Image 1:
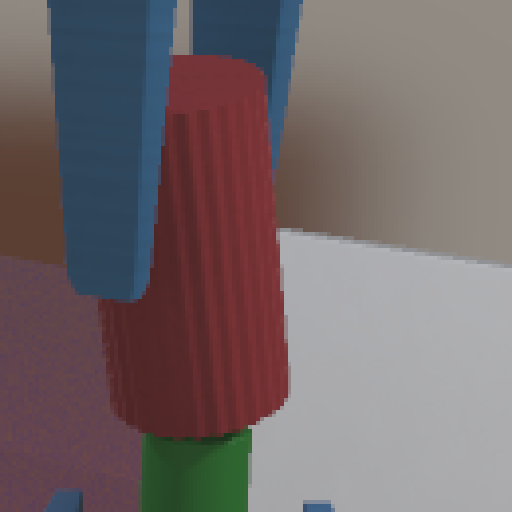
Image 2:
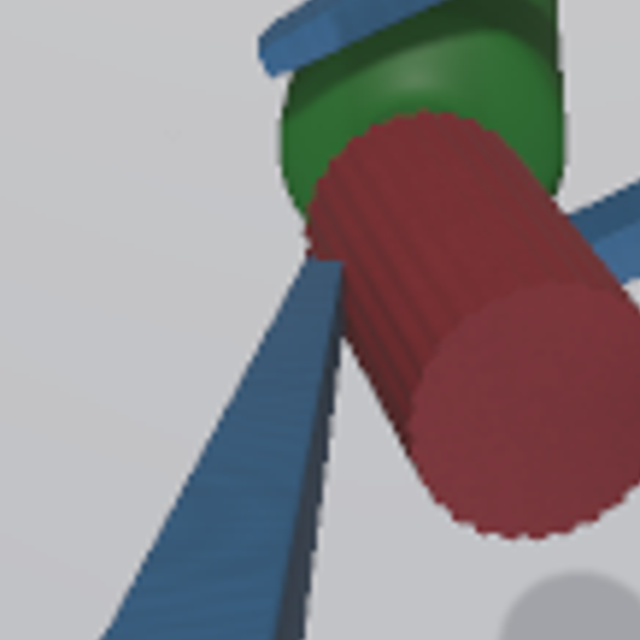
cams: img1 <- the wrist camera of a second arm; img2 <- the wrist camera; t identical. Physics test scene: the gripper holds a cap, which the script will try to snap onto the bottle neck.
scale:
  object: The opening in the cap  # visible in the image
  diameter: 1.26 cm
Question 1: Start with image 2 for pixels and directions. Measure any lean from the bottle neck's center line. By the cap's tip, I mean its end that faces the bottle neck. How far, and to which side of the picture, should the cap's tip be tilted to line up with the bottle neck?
16° to the right
